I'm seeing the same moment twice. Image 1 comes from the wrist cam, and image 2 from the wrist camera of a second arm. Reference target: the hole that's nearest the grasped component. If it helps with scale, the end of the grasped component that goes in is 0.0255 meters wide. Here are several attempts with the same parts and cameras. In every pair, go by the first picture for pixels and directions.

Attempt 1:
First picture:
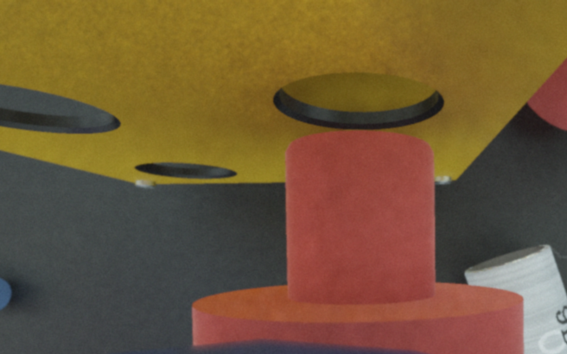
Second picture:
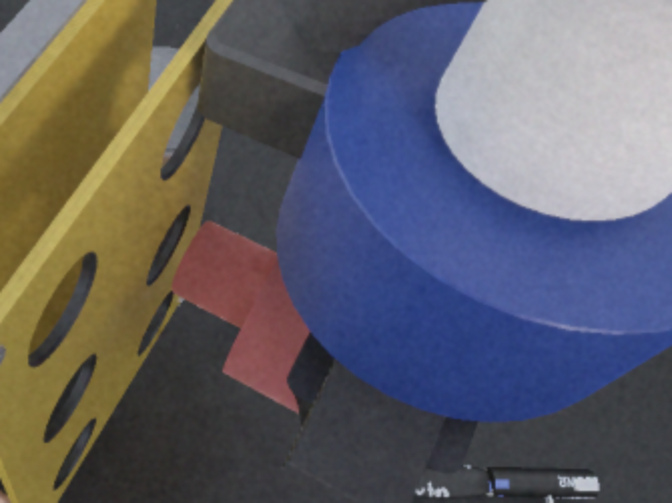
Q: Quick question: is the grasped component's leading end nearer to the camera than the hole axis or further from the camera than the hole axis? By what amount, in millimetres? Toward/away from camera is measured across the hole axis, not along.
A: 0.0 mm

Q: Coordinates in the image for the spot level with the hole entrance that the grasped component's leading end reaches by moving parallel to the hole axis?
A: (359, 106)

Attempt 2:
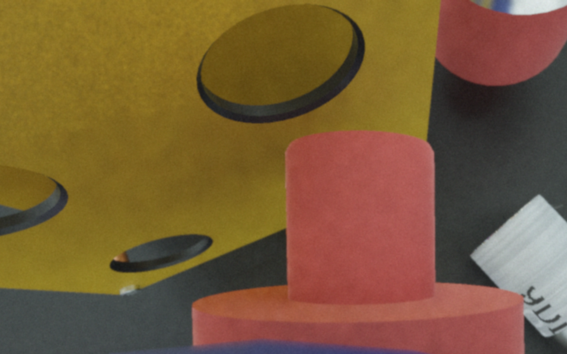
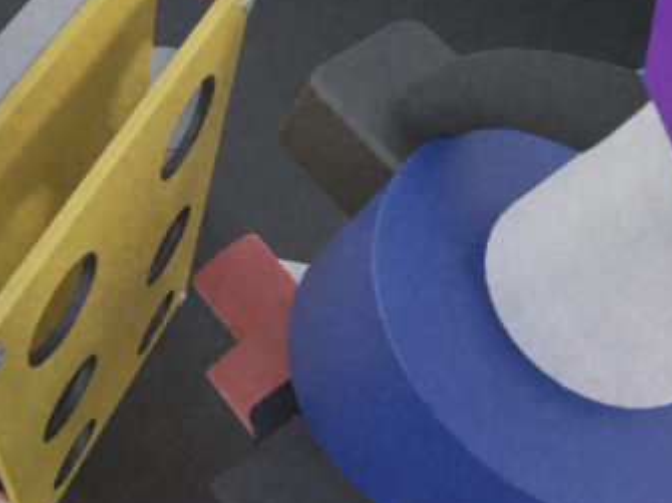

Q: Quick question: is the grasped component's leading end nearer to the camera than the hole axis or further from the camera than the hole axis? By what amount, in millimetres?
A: Further, 3.6 mm

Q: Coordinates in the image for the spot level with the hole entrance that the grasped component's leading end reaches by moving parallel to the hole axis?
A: (326, 70)

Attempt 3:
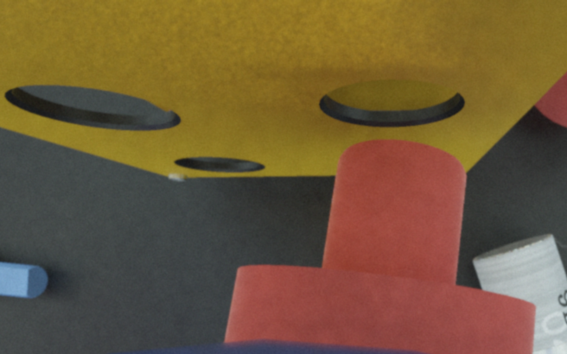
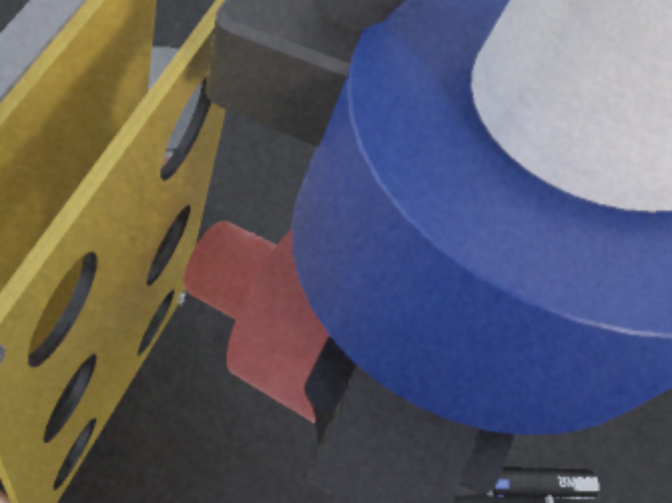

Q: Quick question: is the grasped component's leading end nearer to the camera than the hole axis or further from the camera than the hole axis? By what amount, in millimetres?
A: Nearer, 1.0 mm

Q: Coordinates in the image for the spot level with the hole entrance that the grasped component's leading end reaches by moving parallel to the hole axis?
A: (401, 105)

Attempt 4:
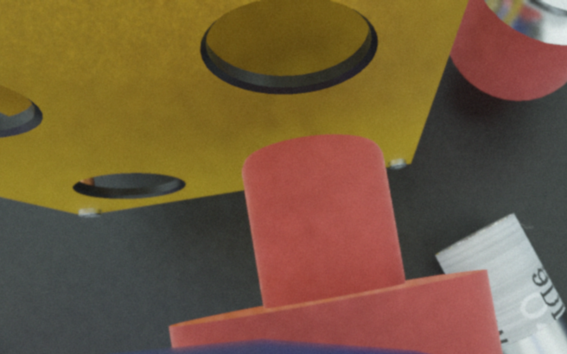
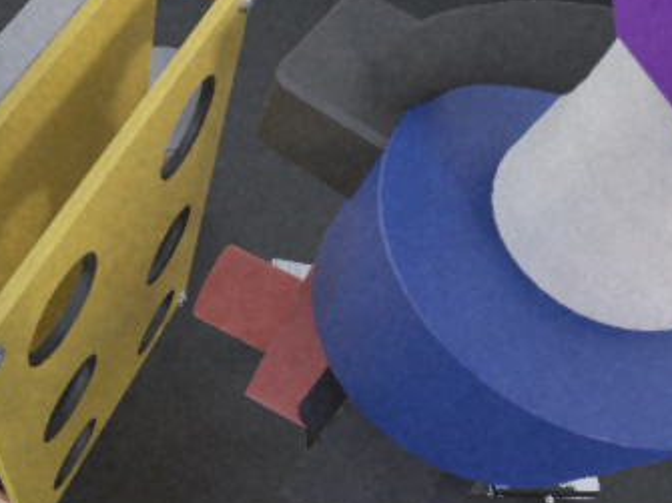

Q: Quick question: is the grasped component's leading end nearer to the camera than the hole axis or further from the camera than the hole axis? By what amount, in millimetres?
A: Further, 6.9 mm

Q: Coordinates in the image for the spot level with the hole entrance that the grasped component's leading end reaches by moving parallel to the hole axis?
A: (299, 74)
